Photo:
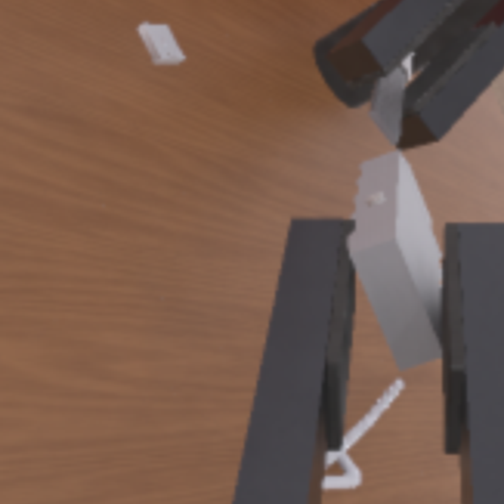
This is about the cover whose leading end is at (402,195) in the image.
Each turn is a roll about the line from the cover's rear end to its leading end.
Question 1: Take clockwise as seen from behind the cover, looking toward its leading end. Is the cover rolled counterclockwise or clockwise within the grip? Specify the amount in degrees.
counterclockwise, 22 deg
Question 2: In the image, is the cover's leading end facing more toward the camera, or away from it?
away
